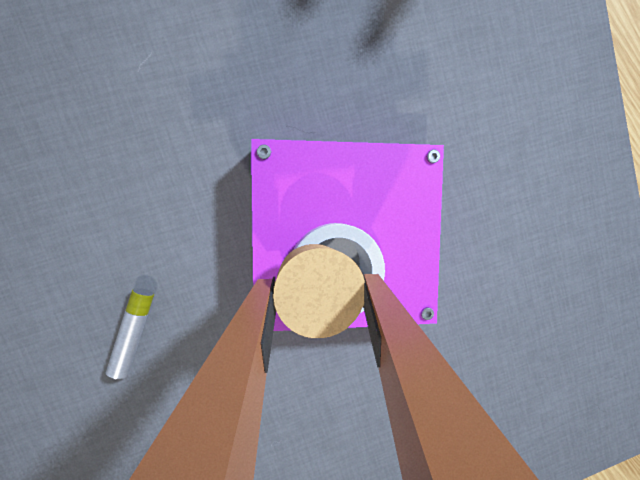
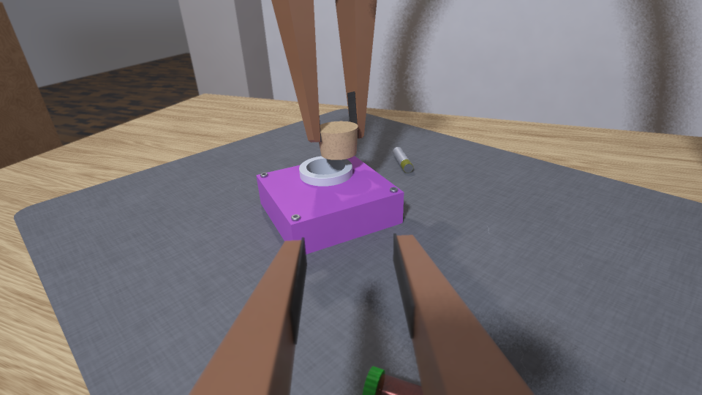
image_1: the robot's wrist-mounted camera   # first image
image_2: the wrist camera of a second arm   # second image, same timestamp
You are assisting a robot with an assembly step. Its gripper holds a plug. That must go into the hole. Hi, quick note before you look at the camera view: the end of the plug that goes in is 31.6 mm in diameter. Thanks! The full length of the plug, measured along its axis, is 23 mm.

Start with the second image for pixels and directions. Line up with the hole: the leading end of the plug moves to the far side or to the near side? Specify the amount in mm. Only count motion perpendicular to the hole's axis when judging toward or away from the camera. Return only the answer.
near side, 5 mm
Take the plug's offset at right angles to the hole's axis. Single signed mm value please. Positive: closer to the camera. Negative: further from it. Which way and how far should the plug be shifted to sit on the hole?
5
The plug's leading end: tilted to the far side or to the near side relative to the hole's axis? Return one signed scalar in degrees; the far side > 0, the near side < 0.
-3
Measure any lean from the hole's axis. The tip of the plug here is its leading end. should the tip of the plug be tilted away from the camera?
yes
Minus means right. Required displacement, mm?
11 mm
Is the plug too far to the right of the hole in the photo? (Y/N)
Y
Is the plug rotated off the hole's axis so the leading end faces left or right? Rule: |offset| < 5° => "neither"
neither
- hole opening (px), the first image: (338, 272)
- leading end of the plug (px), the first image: (312, 278)
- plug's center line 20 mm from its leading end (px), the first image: (319, 292)
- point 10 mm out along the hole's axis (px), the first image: (342, 277)
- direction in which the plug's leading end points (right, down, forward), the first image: [-0.14, -0.15, 0.98]
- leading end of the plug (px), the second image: (338, 153)
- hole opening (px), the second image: (325, 166)
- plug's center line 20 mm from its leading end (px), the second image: (337, 130)
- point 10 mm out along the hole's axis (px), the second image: (325, 154)
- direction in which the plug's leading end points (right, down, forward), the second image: [0.05, 0.89, 0.45]
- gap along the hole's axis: 8 mm
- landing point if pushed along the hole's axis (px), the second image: (339, 162)
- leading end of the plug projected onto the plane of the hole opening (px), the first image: (310, 274)
